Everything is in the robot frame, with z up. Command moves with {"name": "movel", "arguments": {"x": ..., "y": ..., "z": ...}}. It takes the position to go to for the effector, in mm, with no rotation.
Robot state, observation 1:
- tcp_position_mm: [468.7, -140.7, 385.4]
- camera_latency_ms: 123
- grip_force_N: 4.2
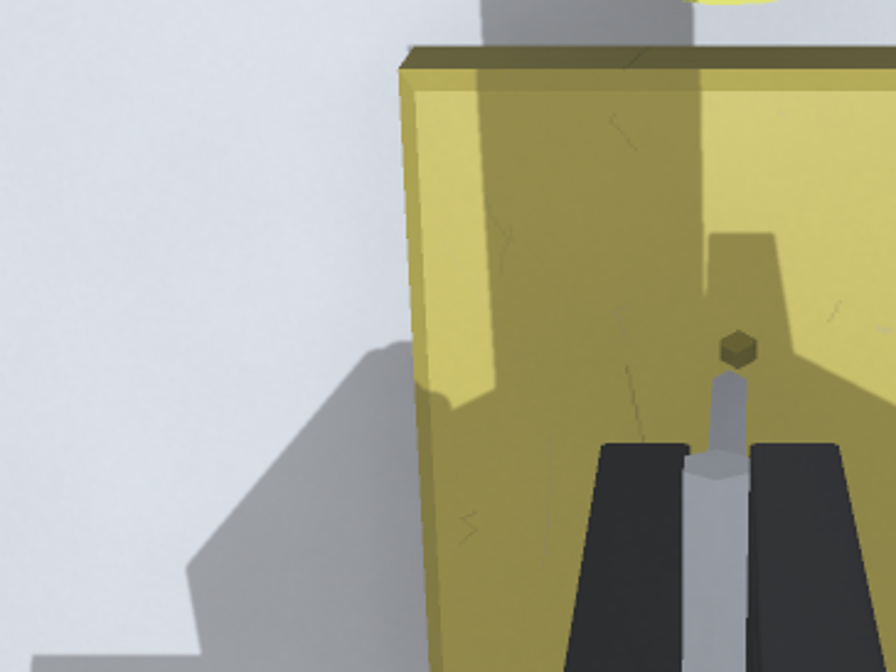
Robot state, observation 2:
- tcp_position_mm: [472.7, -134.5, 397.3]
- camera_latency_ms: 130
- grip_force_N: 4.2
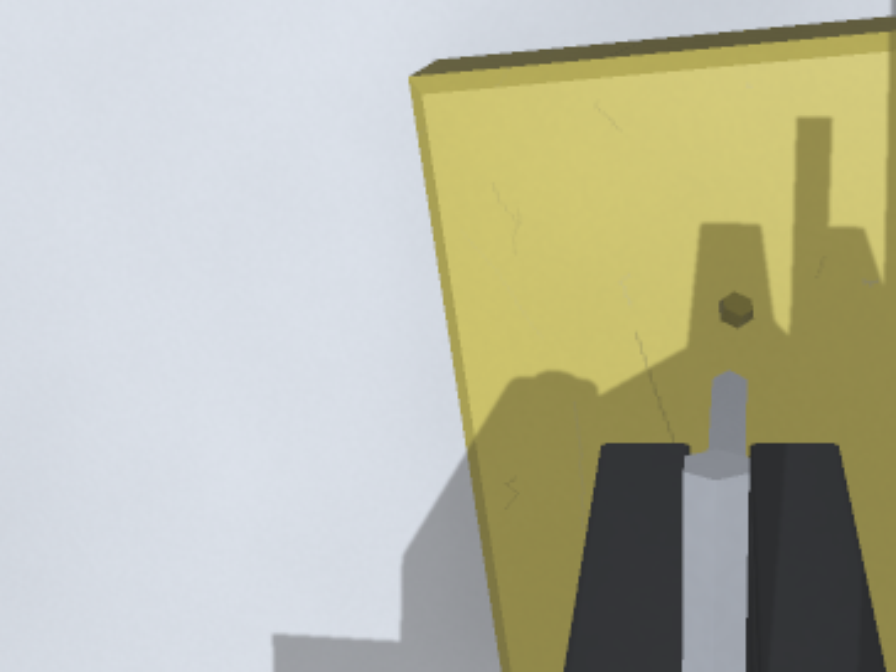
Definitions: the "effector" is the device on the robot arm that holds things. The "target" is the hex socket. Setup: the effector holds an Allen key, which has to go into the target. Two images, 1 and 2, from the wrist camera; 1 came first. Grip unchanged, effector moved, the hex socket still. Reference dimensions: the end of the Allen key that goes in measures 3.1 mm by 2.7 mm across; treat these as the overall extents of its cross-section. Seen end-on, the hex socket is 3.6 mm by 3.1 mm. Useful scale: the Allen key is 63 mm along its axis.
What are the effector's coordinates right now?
[472.7, -134.5, 397.3]
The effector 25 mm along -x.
{"name": "movel", "arguments": {"x": 447.7, "y": -134.5, "z": 397.3}}
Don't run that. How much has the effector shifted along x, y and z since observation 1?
[4.0, 6.2, 11.9]
